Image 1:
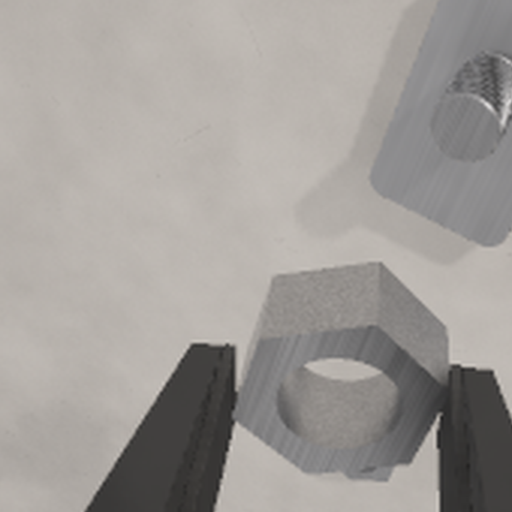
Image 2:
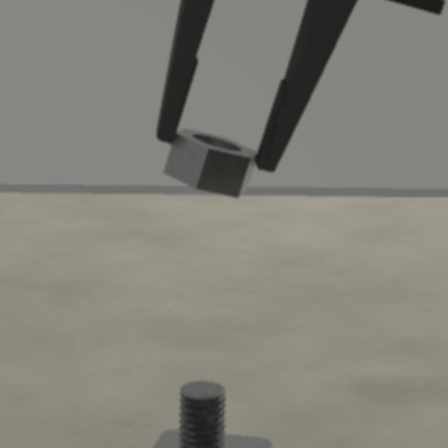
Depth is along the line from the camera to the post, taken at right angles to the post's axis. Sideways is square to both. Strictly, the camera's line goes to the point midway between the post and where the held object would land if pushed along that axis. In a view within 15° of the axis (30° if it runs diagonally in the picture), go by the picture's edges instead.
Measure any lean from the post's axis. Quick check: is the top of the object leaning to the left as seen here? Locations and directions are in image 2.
No.
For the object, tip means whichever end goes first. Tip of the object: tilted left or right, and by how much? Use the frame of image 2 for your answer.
Left by 16°
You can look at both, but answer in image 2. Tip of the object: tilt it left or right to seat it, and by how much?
Right by 16°
